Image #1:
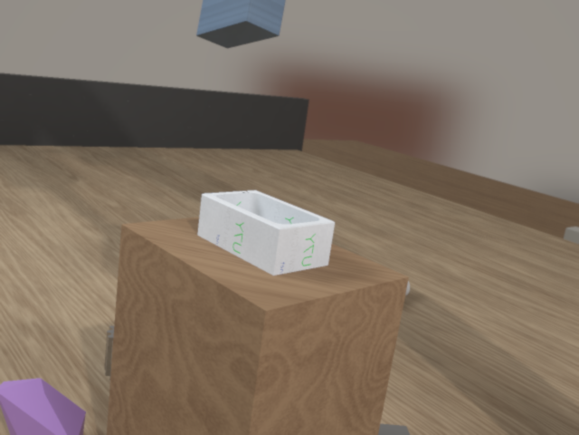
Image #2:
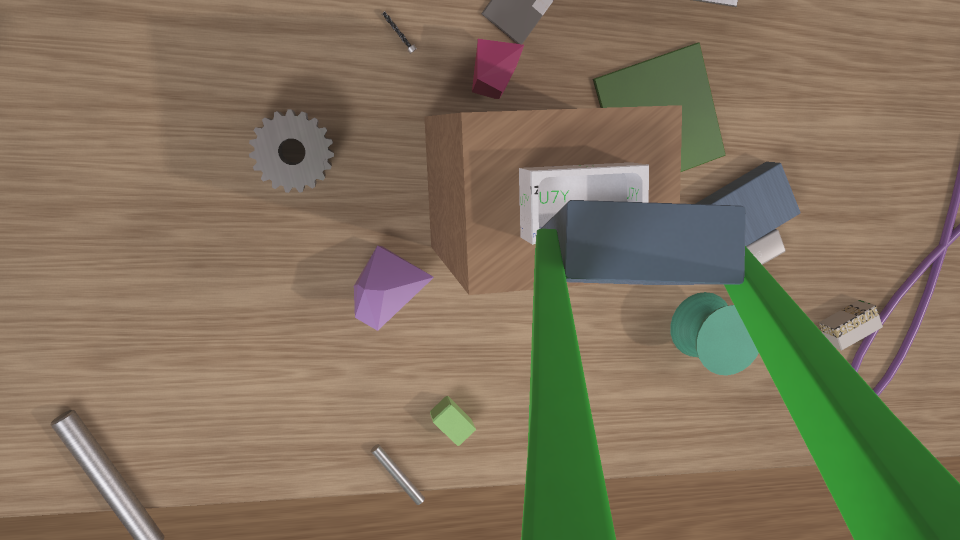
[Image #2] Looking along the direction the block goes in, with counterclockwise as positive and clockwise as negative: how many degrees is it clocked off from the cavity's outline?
-5.4°
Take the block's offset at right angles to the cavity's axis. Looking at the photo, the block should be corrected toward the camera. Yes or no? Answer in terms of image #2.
No
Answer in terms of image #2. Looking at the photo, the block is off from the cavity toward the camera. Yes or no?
Yes
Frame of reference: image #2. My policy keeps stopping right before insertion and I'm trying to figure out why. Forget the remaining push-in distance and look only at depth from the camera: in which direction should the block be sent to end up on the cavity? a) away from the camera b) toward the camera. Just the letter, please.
a
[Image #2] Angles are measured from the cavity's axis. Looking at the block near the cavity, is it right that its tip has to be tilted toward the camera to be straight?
Yes
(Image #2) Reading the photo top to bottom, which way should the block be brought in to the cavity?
Toward the top
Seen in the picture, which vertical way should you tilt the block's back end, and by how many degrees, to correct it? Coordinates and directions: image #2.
Down, 7.9°
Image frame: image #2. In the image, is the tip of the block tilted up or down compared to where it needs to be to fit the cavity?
down
